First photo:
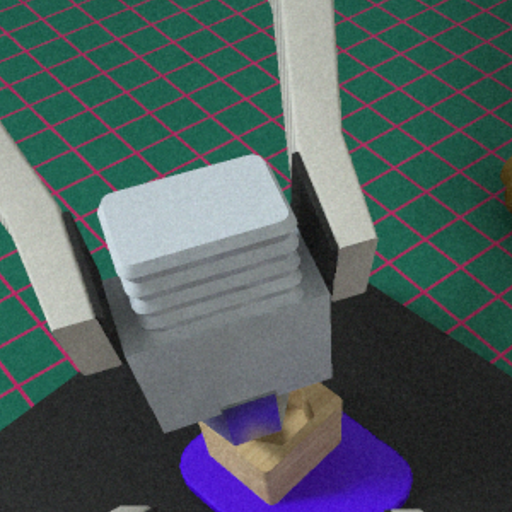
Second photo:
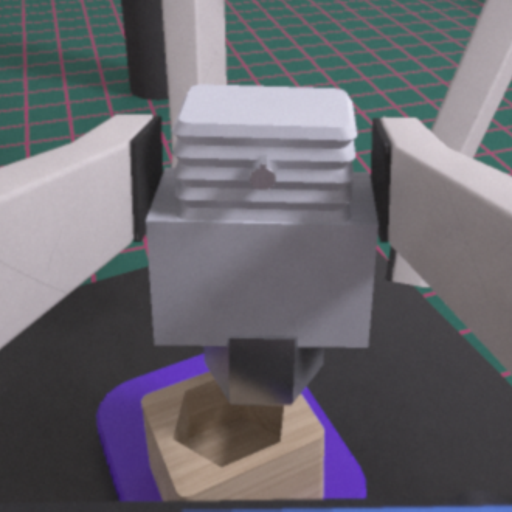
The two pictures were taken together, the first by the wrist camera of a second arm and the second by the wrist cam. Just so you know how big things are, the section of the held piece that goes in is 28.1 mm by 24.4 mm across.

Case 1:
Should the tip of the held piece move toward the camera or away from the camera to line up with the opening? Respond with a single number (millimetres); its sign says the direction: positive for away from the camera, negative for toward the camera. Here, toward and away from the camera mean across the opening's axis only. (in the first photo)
5.6
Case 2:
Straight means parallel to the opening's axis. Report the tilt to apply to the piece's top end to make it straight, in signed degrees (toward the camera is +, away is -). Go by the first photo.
-2°
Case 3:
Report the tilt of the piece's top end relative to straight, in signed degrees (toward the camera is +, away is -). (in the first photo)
+2°
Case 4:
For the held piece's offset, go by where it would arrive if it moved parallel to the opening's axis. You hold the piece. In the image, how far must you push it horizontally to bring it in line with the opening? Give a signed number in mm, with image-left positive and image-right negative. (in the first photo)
-7.0 mm
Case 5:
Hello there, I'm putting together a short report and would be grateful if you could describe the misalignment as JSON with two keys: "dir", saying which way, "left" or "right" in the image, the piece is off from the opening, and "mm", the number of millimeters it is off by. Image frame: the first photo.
{"dir": "left", "mm": 7.0}
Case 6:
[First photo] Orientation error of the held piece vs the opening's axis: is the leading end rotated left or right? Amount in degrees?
Right, 1°
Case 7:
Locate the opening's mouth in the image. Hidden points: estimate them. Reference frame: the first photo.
(269, 407)
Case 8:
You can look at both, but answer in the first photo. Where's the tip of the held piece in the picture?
(245, 406)
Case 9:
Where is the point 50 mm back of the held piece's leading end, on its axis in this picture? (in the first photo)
(212, 279)
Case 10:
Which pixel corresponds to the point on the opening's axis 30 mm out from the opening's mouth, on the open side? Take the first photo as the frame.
(259, 342)
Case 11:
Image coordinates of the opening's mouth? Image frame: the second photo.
(231, 415)
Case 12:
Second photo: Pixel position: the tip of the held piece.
(264, 368)
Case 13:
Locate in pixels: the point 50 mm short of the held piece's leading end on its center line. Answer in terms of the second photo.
(266, 184)
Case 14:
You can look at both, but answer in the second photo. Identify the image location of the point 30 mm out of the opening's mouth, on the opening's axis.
(225, 318)
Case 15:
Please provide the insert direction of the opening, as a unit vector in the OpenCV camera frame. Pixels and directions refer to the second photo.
[-0.02, 0.90, 0.44]
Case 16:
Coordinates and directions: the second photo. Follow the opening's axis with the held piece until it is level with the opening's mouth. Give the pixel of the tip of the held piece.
(265, 400)
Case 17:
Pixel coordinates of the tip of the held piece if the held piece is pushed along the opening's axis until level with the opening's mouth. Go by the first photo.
(249, 426)
